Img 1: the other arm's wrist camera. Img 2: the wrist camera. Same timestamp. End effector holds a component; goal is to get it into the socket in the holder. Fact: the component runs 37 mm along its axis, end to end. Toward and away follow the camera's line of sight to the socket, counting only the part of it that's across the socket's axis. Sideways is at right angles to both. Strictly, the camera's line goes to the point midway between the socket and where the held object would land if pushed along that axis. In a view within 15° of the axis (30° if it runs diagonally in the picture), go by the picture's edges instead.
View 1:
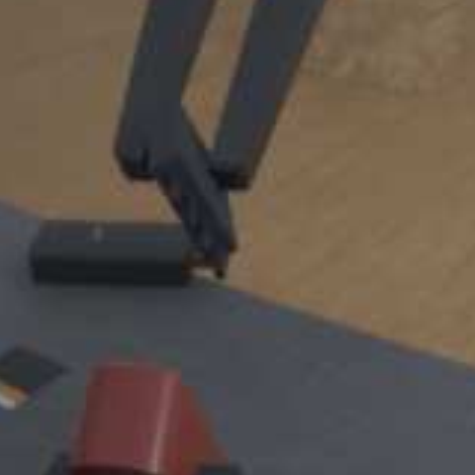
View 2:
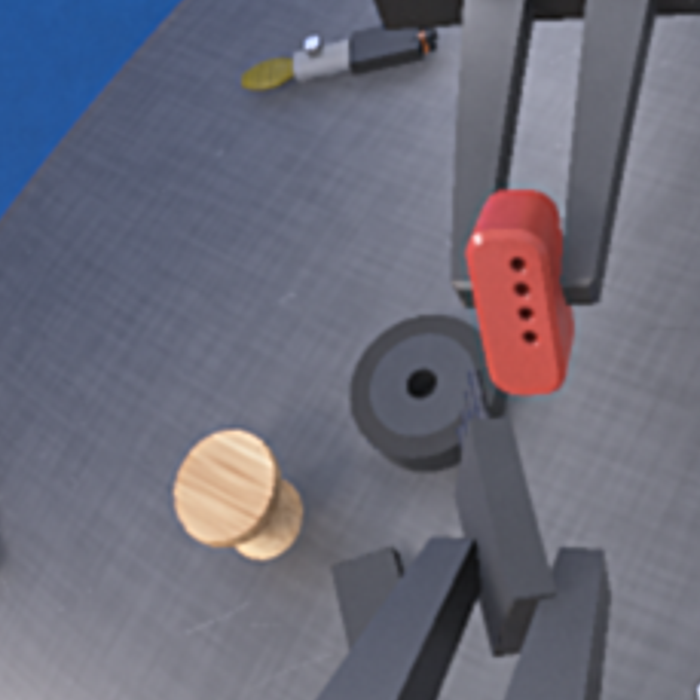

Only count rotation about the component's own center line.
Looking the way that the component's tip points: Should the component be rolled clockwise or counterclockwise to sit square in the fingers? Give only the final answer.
Counterclockwise
